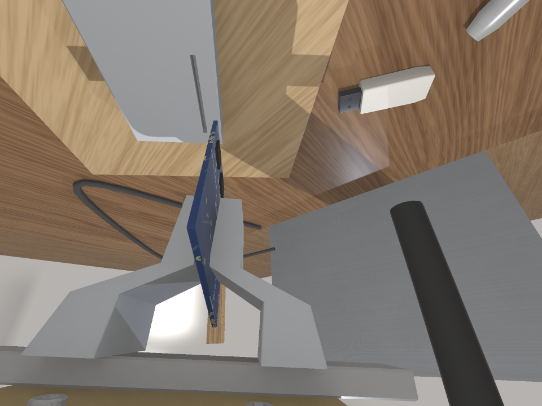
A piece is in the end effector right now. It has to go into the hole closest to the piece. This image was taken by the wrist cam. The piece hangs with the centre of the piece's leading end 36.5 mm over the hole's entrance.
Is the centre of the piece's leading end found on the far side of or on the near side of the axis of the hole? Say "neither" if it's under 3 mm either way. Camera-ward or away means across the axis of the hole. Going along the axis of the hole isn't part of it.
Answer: far side
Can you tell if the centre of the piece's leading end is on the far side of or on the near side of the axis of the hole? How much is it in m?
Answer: far side, 0.0045 m
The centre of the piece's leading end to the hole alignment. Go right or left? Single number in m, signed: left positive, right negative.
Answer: 0.0118
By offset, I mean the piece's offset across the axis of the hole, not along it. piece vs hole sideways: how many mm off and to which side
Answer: 11.8 mm, right
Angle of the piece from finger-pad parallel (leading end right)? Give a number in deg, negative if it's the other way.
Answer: -7
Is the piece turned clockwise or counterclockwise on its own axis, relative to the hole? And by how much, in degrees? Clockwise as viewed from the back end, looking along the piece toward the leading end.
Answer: counterclockwise, 3°
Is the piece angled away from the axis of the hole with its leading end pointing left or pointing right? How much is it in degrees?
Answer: right, 4°
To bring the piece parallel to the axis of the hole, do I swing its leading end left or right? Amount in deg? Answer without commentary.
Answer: left, 4°
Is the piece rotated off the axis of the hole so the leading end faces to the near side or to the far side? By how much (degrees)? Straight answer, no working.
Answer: far side, 23°
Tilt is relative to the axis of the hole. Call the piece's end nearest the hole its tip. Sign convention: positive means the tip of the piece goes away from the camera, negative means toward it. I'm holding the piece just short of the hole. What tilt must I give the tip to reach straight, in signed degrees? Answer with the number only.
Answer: -23
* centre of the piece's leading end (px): [220, 168]
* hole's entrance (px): [200, 100]
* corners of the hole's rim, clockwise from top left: [189, 54], [195, 55], [207, 133], [203, 132]
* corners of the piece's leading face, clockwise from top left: [213, 120], [217, 120], [226, 204], [222, 204]
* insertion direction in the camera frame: [-0.07, -0.88, 0.47]
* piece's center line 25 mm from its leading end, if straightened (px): [218, 218]
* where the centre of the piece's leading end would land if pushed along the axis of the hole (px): [223, 112]
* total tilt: 23°
